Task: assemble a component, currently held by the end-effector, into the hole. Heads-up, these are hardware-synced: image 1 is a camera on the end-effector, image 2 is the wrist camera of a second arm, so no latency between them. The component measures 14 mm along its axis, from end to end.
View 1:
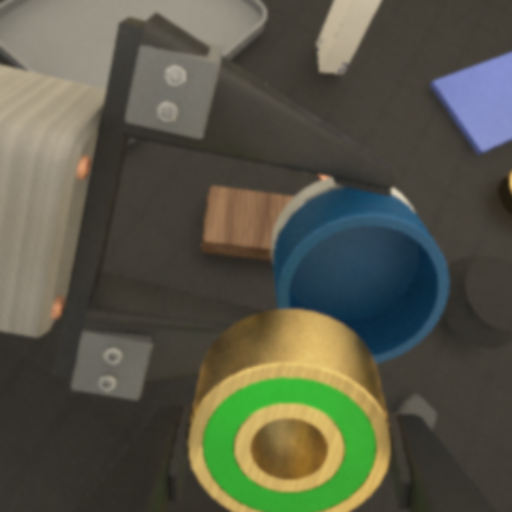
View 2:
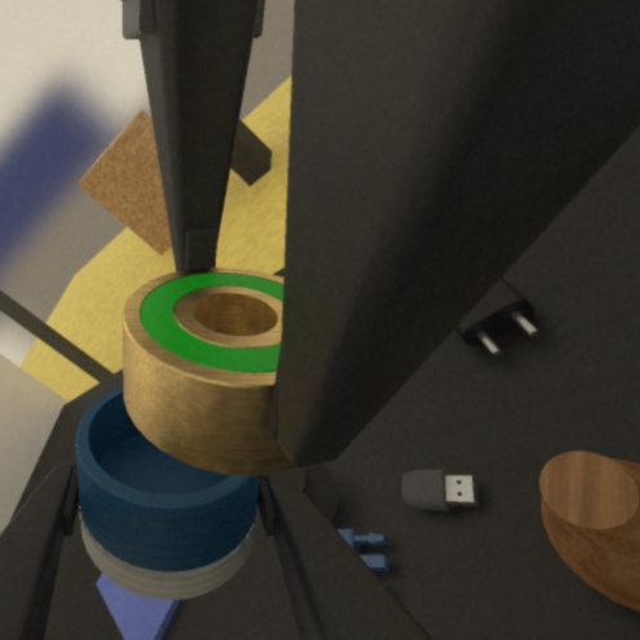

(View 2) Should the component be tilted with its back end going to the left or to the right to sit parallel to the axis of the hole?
Left
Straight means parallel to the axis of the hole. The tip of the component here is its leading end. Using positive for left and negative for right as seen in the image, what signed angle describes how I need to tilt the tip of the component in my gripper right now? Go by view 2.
-1.5°
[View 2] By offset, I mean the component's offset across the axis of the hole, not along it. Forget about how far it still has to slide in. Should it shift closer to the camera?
No
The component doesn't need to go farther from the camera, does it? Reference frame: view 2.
Yes, it does.
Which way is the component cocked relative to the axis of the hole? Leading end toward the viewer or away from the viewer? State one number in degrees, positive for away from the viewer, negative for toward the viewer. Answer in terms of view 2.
5.0
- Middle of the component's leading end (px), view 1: (289, 386)
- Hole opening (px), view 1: (364, 293)
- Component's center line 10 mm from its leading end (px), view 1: (289, 428)
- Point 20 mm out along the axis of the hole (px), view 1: (386, 353)
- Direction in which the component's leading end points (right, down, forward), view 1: [0.02, -0.28, 0.96]
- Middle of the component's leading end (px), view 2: (227, 387)
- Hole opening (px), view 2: (168, 429)
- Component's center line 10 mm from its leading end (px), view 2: (231, 337)
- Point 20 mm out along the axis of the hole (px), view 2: (169, 348)
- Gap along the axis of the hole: 22.7 mm
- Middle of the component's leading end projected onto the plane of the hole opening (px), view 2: (221, 495)
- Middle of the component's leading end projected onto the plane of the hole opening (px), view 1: (279, 313)
